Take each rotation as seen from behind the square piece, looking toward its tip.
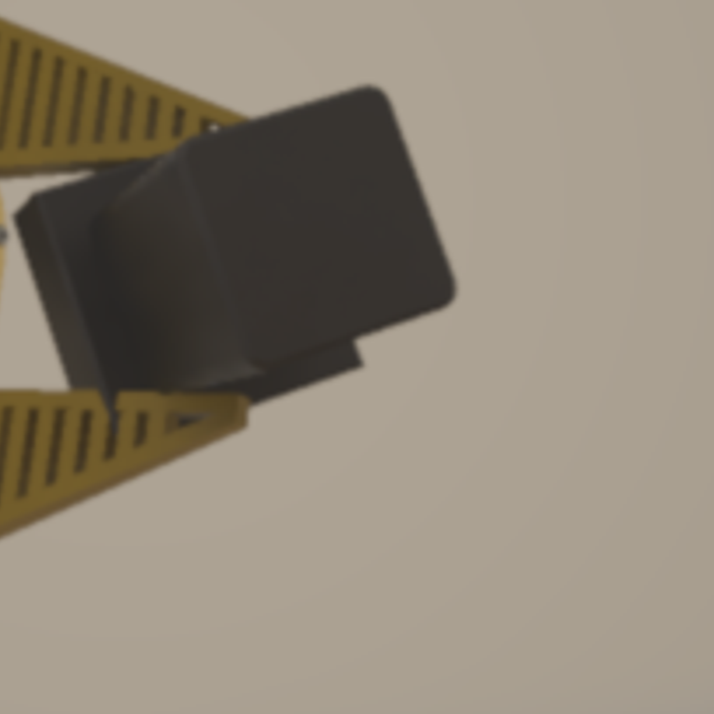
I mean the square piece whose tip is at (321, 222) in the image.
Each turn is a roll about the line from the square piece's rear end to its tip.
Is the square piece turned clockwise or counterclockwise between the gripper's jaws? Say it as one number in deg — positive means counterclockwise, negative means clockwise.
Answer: -27.7
